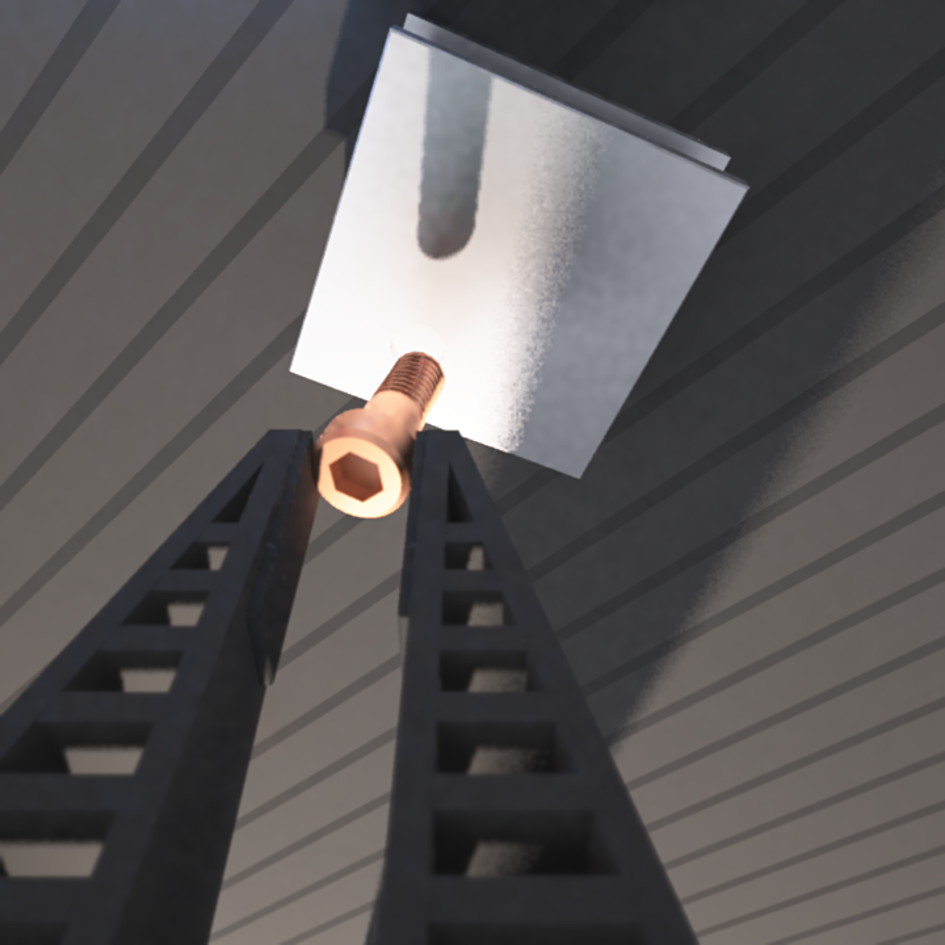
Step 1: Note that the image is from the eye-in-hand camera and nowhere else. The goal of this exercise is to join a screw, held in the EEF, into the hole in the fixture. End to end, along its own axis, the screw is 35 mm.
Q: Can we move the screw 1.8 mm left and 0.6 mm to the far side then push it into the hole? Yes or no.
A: No. Tilt the screw's tail end 8 deg right, pivoting on its tip. Then make that move, and guide it straight in.
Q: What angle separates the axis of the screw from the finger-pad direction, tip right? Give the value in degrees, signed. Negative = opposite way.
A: 13
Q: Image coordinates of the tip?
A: x=419, y=375
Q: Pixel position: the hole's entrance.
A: x=417, y=349
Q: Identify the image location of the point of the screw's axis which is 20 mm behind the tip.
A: x=386, y=429
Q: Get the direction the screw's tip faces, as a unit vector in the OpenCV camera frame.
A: [0.22, -0.53, 0.82]
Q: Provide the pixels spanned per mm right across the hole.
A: 5.3
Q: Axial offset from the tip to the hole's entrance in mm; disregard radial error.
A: 10.4 mm
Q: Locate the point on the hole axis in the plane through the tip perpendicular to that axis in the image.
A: x=409, y=374
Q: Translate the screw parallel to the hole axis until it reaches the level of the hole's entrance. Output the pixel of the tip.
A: x=427, y=349
